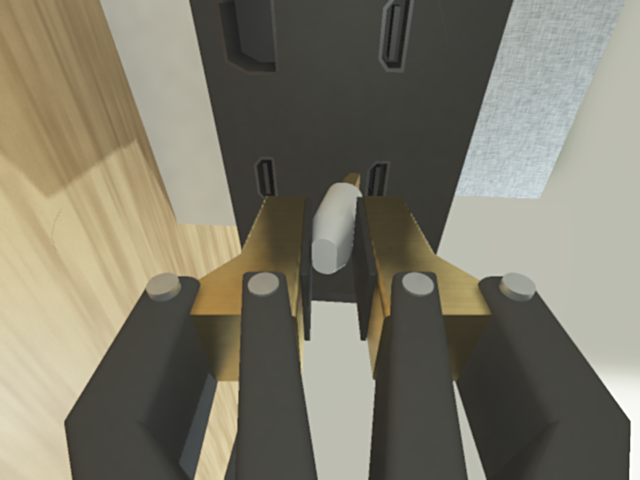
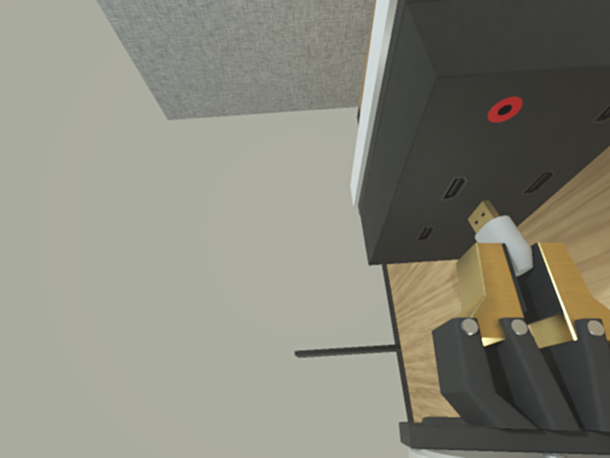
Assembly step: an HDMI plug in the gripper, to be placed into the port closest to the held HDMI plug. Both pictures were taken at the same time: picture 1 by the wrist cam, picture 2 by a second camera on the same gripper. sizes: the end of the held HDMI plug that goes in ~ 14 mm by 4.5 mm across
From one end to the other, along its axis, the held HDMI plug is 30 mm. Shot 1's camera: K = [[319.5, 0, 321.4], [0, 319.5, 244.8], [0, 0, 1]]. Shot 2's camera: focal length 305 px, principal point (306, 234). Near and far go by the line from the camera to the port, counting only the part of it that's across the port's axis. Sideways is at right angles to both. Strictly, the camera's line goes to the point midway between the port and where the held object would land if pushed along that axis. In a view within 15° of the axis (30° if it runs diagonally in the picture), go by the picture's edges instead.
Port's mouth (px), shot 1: (376, 184)
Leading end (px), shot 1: (351, 193)
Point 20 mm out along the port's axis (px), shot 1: (380, 219)
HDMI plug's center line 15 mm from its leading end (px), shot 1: (339, 221)
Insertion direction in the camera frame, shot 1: [0.08, -0.63, 0.77]
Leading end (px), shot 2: (479, 209)
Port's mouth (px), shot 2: (454, 188)
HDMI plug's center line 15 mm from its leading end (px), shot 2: (498, 239)
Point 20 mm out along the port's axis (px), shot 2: (468, 228)
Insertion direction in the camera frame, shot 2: [-0.05, -0.88, 0.48]
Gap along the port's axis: 10.0 mm
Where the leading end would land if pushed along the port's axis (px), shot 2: (471, 190)
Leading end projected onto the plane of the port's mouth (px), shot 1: (351, 178)

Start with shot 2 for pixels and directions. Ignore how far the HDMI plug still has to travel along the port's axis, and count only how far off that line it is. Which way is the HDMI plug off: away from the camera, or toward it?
away

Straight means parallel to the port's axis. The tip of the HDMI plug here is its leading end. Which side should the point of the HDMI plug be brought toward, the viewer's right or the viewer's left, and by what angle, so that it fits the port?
The viewer's right, 10°

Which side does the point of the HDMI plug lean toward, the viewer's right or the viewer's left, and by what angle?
The viewer's left, 10°

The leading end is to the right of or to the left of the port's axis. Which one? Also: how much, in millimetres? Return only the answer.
Right, 6.1 mm

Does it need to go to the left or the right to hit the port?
left

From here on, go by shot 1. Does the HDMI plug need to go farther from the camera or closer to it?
Farther from the camera, by 3.0 mm.
